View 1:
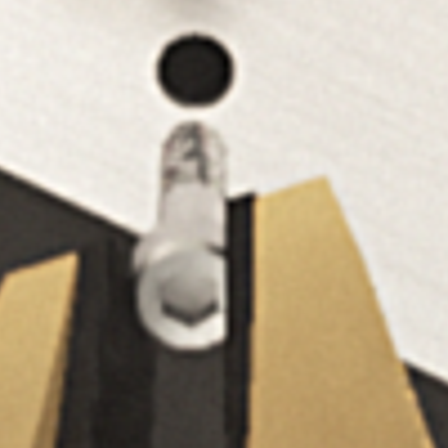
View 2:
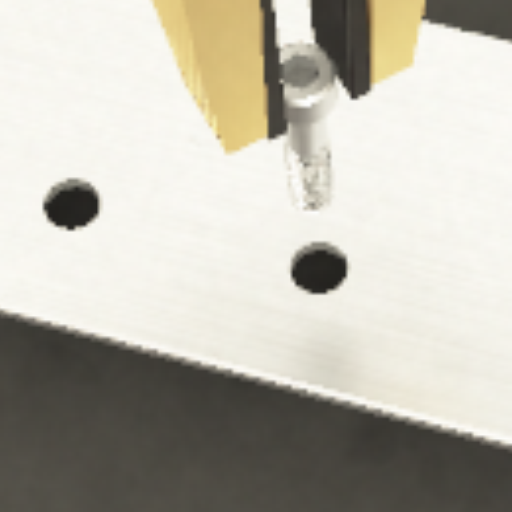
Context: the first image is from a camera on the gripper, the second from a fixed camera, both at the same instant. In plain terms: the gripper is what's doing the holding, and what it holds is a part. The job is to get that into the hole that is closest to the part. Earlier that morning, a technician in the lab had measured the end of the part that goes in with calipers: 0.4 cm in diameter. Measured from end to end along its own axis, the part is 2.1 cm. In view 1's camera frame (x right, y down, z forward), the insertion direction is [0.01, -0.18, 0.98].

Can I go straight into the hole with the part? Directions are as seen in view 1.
Yes. It's lined up and straight, so push it straight in.

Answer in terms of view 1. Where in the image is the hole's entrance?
x=195, y=71

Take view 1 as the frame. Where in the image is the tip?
x=193, y=148

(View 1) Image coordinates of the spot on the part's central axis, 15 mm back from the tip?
x=191, y=251

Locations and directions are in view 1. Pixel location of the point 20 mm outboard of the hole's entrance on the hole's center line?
x=192, y=190

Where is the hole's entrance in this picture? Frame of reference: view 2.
x=318, y=267

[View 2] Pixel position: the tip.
x=311, y=194

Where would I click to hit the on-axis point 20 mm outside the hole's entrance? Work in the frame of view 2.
x=308, y=158

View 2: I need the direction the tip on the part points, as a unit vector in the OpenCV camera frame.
[0.01, 0.50, 0.87]

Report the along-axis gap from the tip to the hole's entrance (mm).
13.6

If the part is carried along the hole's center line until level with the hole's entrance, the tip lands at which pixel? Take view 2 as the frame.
x=318, y=267

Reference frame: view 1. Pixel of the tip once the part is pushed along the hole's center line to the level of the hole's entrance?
x=195, y=71

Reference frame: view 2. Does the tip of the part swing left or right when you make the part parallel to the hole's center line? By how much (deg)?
0 degrees
